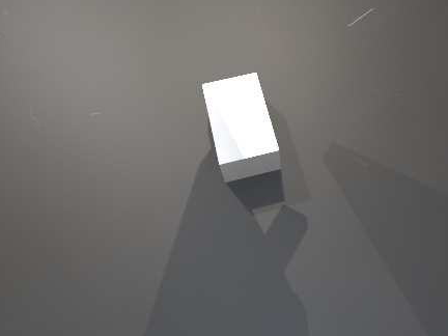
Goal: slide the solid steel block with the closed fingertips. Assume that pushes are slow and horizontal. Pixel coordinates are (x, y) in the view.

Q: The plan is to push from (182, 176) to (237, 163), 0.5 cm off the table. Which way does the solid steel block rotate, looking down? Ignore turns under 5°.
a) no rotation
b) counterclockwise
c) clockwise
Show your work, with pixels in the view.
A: In the view, it goes mostly right.
The center of mass is at (241, 126). Projected to the push's height, it's at (242, 131).
The push's line passes below the center of mass.
Pushing right, below the center of mass, turns it counterclockwise.
Answer: b
